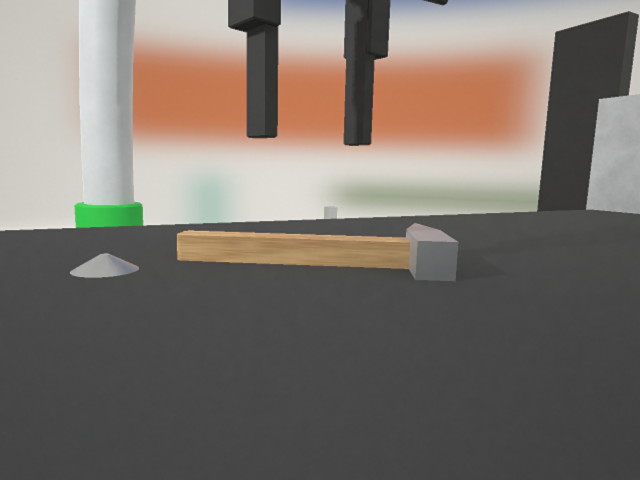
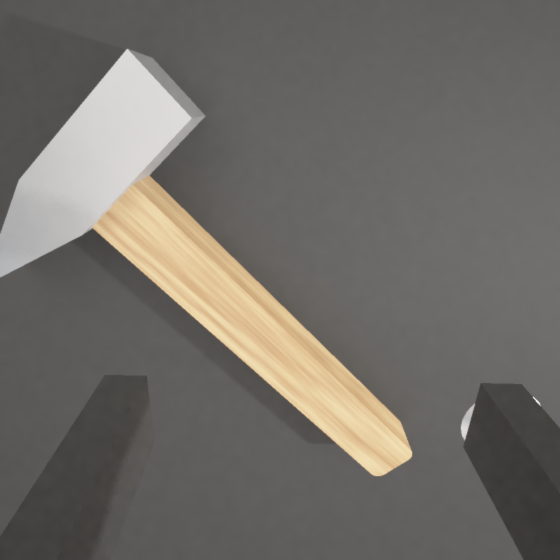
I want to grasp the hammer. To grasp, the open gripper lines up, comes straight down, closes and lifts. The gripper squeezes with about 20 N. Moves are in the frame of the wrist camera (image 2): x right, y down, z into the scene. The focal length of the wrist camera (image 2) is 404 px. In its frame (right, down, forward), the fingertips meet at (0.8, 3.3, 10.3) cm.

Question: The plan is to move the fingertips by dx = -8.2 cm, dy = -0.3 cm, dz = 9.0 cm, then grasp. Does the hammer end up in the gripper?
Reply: No
